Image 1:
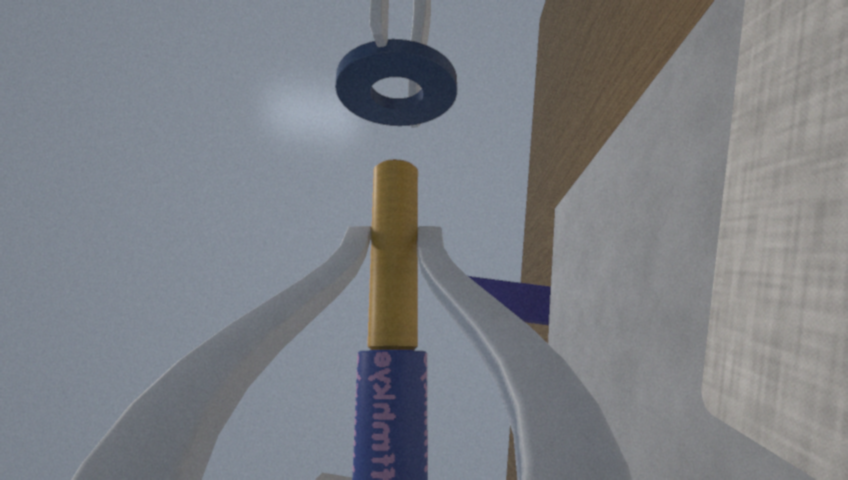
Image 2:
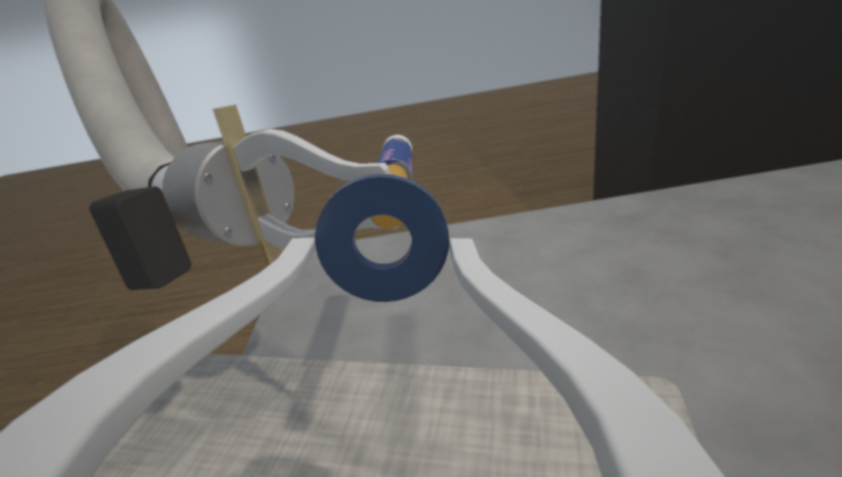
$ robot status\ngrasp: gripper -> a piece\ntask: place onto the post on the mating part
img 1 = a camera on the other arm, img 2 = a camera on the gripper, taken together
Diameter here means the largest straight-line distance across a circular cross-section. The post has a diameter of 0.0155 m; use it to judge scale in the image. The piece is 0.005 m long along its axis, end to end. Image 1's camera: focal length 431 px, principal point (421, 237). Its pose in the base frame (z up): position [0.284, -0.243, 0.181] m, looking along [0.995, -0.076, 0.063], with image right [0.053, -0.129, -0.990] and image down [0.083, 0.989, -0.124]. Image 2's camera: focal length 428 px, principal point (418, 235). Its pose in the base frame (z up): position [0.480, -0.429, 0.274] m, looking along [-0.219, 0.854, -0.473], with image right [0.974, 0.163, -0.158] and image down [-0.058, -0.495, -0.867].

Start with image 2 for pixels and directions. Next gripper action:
It's lined up and straight, so guide it straight on.
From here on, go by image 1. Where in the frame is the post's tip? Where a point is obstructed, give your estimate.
(396, 167)
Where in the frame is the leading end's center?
(396, 94)
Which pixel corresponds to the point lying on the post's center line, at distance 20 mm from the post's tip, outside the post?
(396, 117)
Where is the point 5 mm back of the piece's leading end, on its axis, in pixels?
(397, 82)
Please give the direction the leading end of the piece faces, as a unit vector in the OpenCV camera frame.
[0.00, 0.96, -0.29]
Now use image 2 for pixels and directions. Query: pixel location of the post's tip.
(387, 212)
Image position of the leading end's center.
(383, 237)
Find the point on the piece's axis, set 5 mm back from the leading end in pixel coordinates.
(382, 242)
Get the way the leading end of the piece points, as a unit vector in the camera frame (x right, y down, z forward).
[-0.02, -0.35, 0.94]
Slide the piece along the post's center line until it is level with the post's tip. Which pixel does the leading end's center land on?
(387, 212)
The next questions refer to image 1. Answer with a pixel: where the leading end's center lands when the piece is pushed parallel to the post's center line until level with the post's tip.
(395, 167)
